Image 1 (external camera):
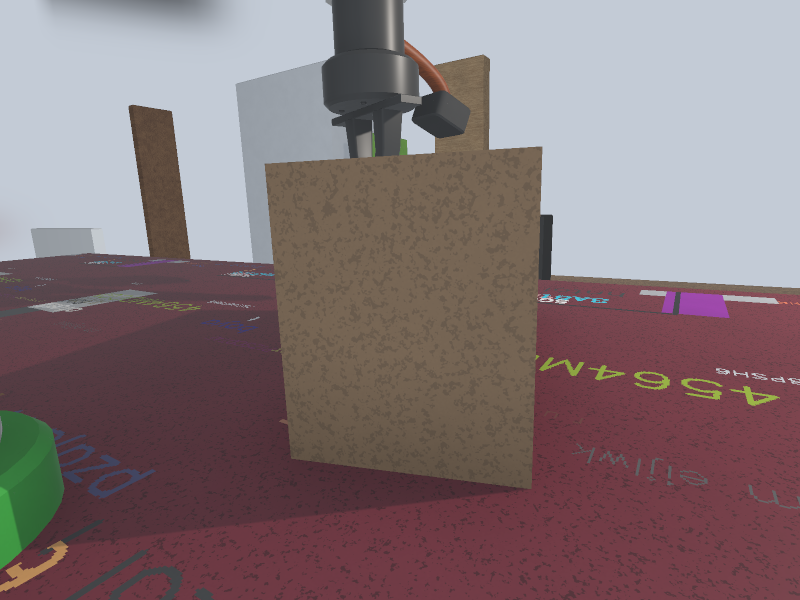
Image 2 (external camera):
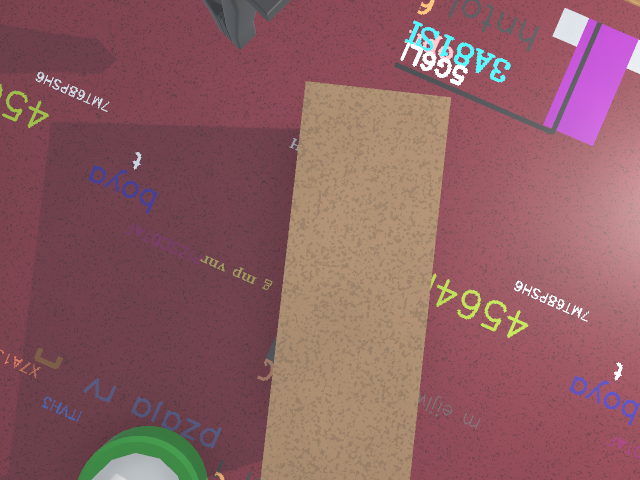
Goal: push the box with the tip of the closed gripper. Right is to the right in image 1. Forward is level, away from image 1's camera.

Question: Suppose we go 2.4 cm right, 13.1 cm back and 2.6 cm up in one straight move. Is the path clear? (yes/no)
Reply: no
